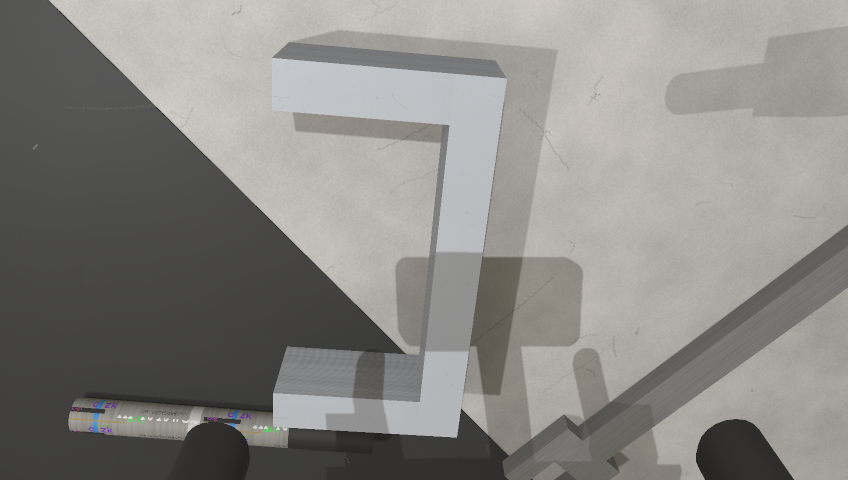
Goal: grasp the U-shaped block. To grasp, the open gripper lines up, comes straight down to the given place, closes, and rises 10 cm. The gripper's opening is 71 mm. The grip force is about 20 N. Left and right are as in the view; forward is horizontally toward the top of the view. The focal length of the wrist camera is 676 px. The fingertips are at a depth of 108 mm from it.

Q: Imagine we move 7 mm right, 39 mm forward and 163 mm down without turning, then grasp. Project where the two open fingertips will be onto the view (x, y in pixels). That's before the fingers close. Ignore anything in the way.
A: [358, 40] and [557, 41]

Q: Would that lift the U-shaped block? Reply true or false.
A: false

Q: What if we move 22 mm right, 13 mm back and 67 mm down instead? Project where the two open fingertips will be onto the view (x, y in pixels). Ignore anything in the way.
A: [399, 302] and [673, 302]

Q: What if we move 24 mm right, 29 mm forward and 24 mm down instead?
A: [399, 218] and [804, 218]

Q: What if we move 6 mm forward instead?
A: [247, 415] and [700, 413]

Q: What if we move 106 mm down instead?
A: [326, 202] and [561, 202]

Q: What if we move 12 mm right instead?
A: [324, 444] and [765, 442]
